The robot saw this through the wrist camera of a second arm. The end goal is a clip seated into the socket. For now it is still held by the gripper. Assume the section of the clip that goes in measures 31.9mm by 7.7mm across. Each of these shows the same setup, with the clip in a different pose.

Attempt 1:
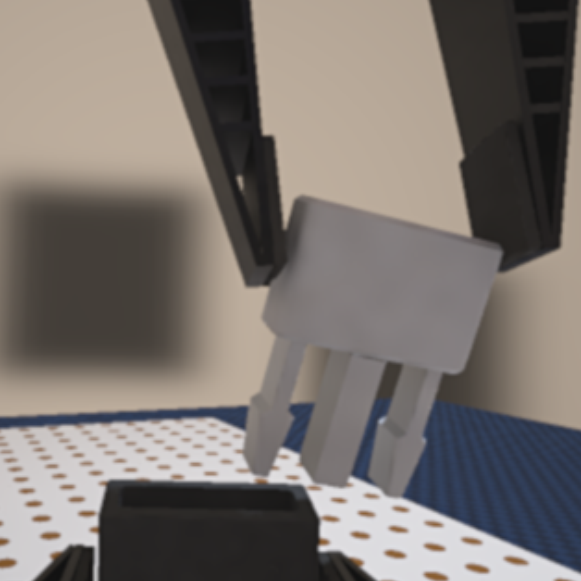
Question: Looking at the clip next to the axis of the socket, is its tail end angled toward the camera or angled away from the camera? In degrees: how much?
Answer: Toward, 2.4°
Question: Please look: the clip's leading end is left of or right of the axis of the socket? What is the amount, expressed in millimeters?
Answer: Right, 20 mm
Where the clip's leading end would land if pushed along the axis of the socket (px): [319, 504]
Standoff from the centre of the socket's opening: 5 mm

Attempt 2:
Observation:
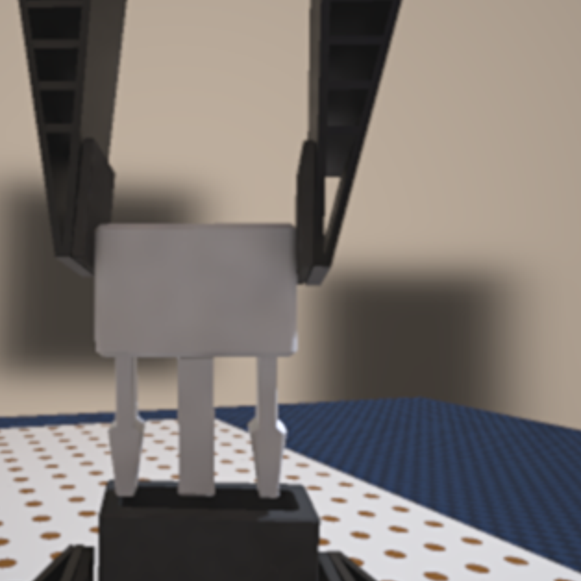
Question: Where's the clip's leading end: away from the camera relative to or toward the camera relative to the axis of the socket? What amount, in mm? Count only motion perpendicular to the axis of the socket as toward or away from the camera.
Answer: Toward, 1 mm
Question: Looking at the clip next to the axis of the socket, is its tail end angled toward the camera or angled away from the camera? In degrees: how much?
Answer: Away, 4.3°
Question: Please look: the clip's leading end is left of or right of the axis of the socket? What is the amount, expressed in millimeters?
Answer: Left, 2 mm
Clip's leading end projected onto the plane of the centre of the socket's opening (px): [196, 500]
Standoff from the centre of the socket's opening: 2 mm

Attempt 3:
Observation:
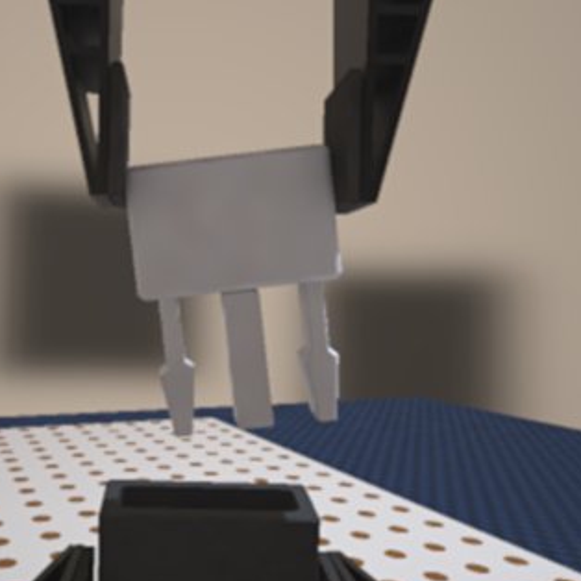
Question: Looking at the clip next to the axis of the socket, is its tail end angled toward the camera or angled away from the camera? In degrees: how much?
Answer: Away, 0.8°
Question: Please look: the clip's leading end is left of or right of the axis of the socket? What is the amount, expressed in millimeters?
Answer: Right, 8 mm
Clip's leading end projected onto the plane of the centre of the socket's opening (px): [250, 499]
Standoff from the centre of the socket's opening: 15 mm

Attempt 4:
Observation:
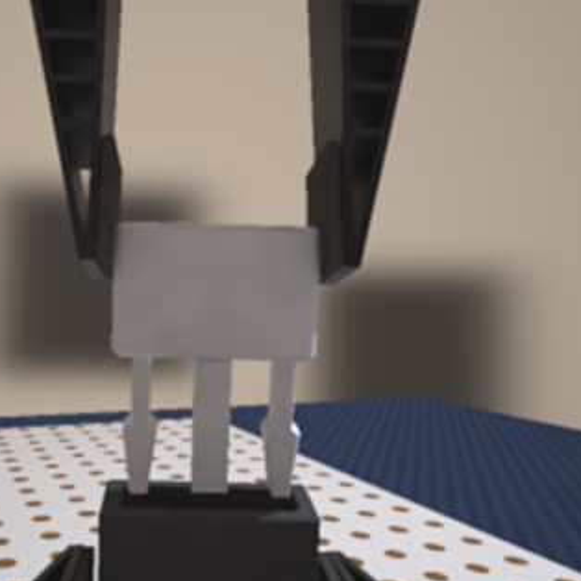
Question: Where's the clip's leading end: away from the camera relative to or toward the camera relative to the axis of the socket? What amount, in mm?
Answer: 0 mm
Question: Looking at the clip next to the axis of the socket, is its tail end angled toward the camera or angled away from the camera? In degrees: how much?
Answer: 0.0°
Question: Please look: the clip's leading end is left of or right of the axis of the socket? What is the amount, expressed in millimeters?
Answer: 0 mm
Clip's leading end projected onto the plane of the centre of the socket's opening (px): [207, 497]
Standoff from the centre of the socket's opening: 2 mm

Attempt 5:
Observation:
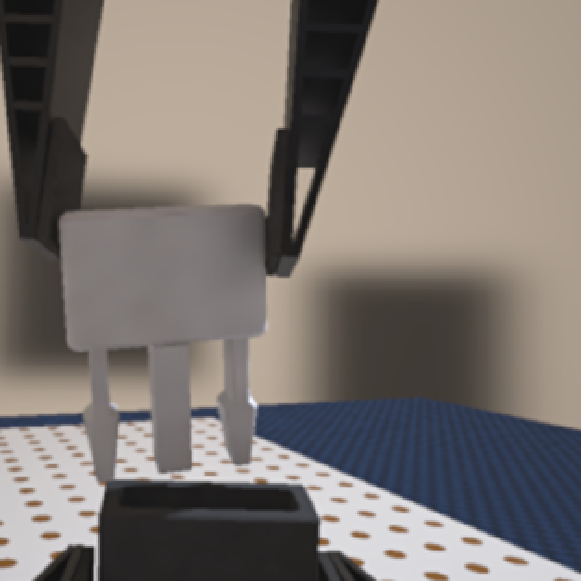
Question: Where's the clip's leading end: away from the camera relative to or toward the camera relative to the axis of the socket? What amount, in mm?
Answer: Away, 3 mm
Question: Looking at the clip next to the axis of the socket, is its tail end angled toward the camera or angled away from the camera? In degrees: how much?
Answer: Toward, 4.8°
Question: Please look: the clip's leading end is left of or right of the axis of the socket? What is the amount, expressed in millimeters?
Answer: Left, 7 mm
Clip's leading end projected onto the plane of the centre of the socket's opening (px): [171, 489]
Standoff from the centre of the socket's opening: 5 mm

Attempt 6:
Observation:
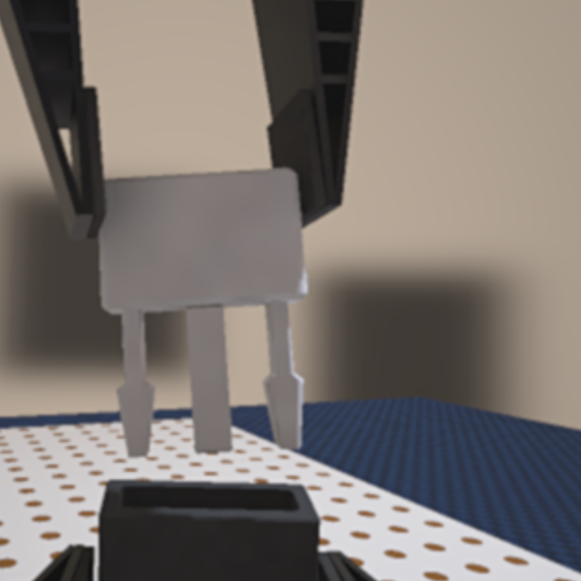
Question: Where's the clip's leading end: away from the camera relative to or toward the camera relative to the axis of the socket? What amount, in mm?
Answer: Toward, 7 mm
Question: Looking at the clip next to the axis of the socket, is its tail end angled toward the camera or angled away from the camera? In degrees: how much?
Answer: Away, 13.4°
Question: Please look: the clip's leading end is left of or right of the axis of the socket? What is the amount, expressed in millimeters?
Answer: Right, 1 mm
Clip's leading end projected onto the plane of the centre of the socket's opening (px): [210, 516]
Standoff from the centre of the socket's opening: 12 mm

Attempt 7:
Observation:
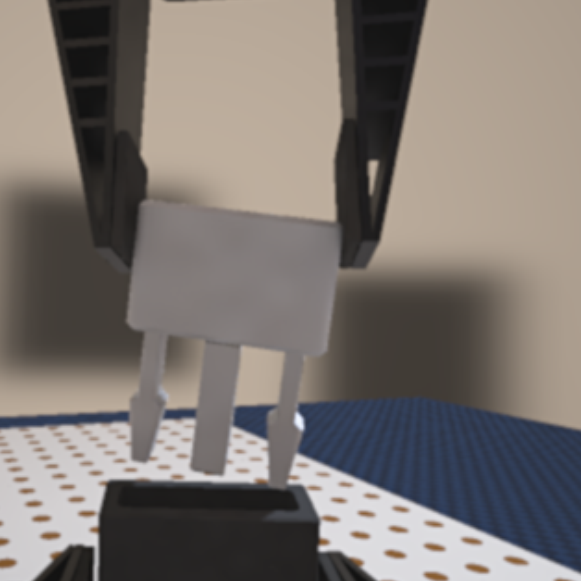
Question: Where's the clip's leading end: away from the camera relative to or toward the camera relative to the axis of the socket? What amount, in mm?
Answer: Away, 2 mm
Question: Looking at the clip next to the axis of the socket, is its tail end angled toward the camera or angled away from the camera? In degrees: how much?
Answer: Toward, 1.3°
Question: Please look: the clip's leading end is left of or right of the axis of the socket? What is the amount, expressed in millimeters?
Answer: 0 mm
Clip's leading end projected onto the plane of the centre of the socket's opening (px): [208, 492]
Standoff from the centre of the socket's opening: 5 mm

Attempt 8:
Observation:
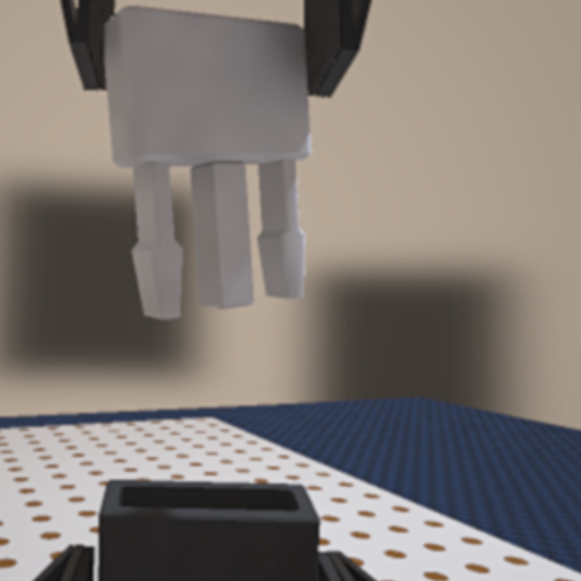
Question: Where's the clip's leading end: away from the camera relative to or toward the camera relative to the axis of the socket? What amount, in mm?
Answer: Toward, 3 mm
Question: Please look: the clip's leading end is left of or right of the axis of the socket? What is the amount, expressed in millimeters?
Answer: Right, 2 mm
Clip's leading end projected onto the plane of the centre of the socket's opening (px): [219, 506]
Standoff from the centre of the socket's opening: 36 mm
